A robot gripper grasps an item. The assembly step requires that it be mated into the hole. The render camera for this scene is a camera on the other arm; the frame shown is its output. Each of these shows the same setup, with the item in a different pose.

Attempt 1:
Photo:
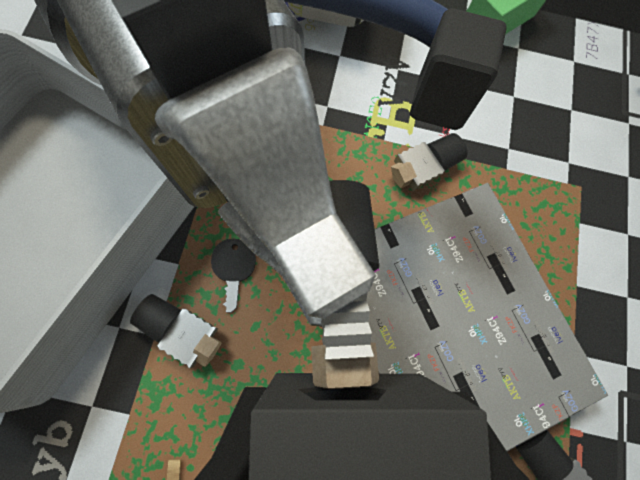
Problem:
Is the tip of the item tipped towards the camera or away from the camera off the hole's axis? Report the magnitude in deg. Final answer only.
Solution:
5.2° towards
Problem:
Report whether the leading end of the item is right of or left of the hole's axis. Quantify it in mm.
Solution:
0.8 mm right
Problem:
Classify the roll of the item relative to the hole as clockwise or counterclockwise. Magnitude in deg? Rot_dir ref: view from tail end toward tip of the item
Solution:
0.0°
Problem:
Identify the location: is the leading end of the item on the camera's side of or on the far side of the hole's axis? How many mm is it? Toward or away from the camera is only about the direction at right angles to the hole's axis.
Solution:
4.3 mm to the far side
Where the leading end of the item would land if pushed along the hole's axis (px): [347, 388]

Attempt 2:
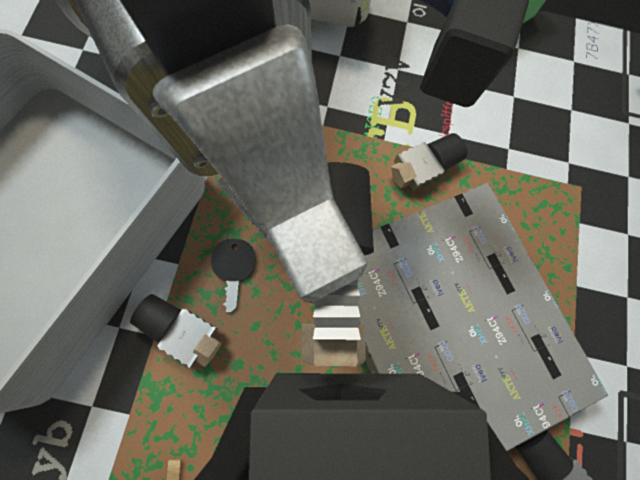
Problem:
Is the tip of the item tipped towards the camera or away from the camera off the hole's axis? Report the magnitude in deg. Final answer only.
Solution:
1.0° towards
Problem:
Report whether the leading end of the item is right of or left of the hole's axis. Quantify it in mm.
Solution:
2.2 mm left
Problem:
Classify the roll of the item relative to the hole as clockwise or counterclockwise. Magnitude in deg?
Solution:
0.0°
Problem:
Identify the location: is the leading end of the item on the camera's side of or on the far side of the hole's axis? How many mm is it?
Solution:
6.6 mm to the far side
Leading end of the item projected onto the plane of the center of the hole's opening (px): [334, 386]

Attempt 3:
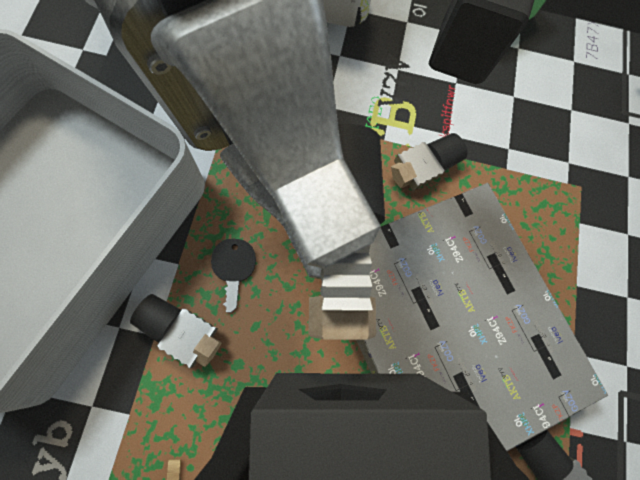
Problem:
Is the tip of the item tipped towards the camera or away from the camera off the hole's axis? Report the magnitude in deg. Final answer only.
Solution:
0.0°
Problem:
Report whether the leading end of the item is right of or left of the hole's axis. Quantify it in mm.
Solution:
0.0 mm
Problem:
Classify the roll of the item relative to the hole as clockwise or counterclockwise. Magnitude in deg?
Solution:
0.0°
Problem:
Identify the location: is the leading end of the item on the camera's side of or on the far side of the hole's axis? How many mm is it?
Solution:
0.0 mm
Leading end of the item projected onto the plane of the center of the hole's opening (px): [343, 392]

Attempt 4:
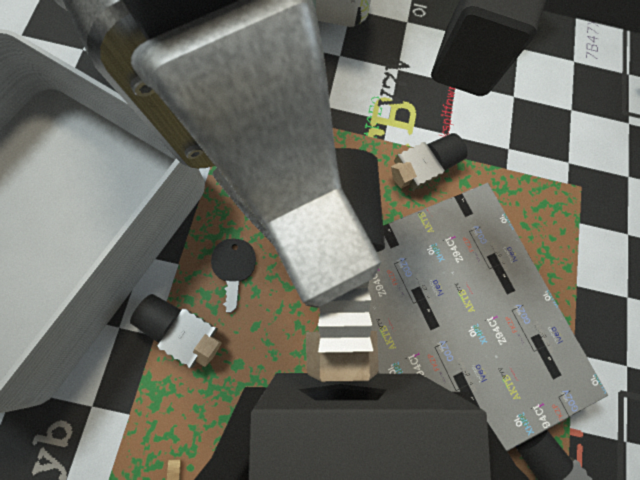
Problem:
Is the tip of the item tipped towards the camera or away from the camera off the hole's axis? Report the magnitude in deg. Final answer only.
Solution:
0.0°
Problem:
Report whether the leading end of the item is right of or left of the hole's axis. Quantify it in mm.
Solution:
0.0 mm
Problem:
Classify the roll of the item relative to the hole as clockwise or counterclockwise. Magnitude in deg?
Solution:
1.0° clockwise
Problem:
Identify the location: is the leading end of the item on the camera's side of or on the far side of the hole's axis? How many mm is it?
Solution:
4.8 mm to the camera's side
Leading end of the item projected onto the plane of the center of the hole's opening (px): [343, 396]

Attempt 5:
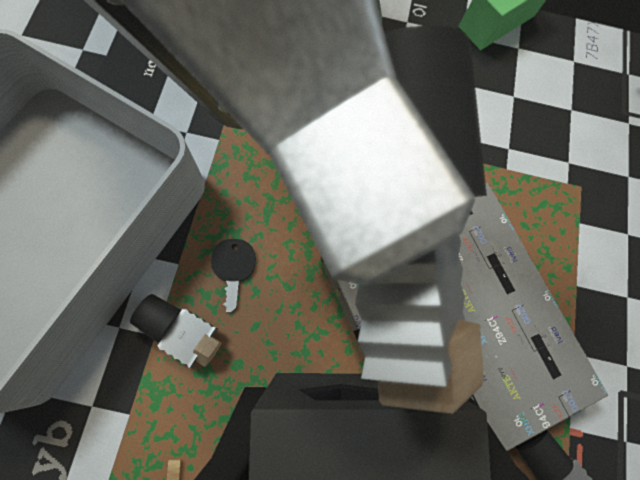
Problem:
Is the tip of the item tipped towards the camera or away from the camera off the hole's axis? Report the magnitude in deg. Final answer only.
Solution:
14.4° away
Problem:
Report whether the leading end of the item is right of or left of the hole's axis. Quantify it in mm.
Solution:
14.5 mm right
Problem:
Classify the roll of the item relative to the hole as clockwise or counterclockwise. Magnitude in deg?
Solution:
26.3° clockwise
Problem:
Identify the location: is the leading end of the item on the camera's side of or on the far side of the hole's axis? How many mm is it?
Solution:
31.6 mm to the camera's side
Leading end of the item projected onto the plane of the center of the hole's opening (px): [427, 435]

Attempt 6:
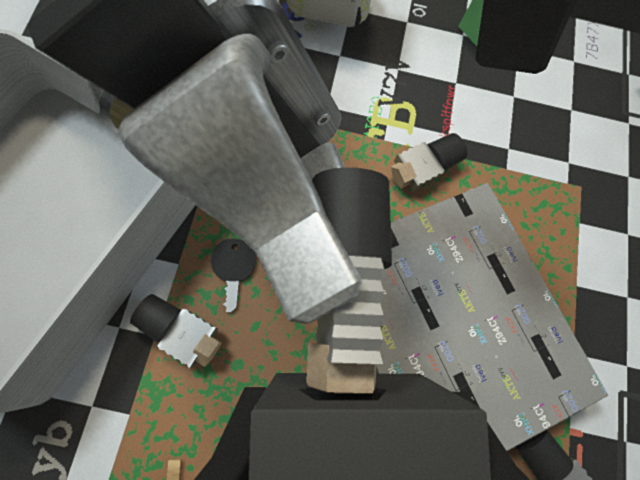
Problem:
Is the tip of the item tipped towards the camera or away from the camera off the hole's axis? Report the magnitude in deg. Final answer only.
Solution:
2.8° towards
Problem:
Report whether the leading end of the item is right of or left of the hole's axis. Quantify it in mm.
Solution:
0.0 mm
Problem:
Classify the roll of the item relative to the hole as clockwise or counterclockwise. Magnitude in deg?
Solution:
7.4° counterclockwise
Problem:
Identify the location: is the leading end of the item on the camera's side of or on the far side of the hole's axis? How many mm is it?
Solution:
2.1 mm to the camera's side
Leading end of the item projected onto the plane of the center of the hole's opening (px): [343, 394]
